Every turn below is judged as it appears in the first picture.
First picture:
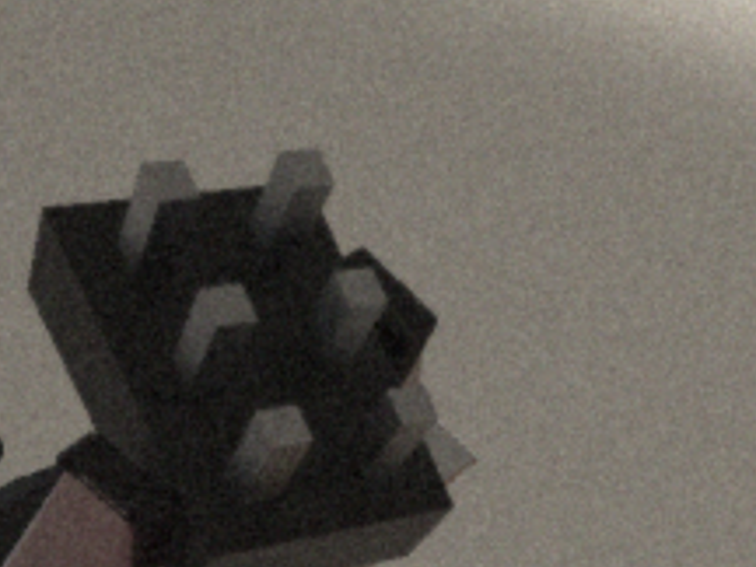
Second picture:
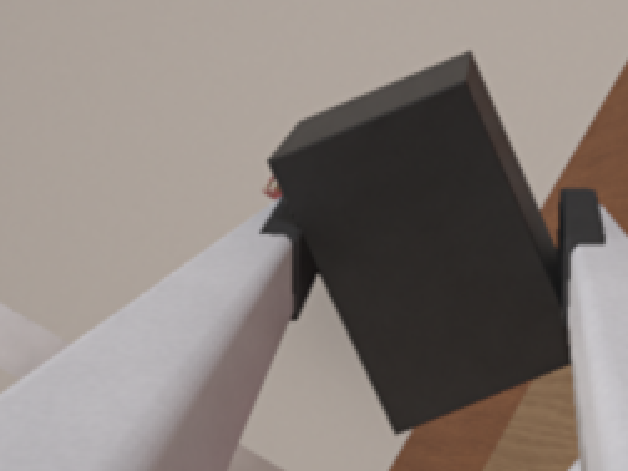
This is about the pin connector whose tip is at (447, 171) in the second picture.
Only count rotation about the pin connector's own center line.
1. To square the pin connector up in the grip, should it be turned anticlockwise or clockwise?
Anticlockwise
